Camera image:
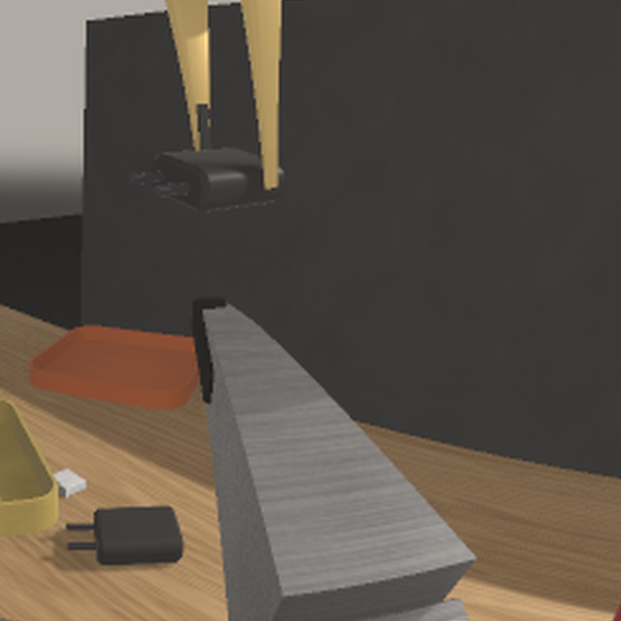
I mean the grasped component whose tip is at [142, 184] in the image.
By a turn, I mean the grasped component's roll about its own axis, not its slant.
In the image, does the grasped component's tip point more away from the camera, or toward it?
toward
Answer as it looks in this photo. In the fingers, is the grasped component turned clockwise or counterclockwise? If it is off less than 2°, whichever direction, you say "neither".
clockwise
